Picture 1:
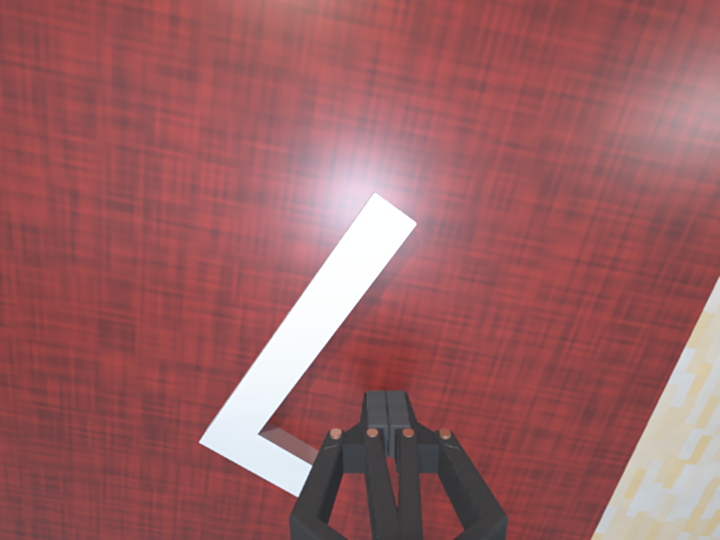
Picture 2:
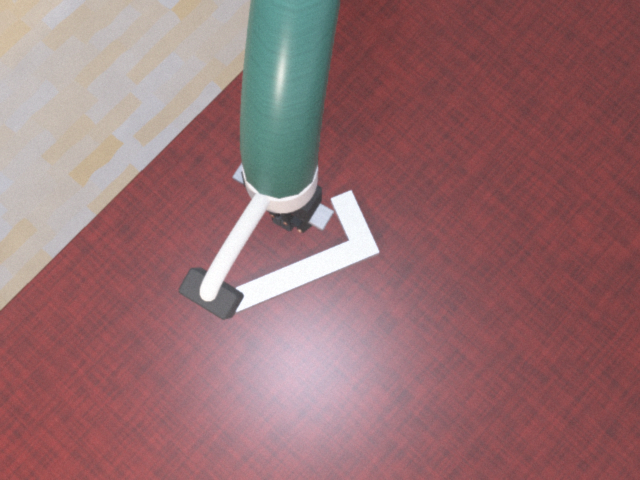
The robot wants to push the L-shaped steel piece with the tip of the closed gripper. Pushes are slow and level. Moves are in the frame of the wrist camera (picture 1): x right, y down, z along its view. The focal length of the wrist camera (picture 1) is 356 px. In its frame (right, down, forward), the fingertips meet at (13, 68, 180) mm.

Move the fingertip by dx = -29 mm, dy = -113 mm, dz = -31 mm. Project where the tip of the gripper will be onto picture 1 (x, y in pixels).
(320, 163)

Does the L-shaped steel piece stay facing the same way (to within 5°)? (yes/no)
no

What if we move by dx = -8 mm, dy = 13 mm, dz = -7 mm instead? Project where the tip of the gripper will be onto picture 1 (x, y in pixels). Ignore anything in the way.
(369, 438)
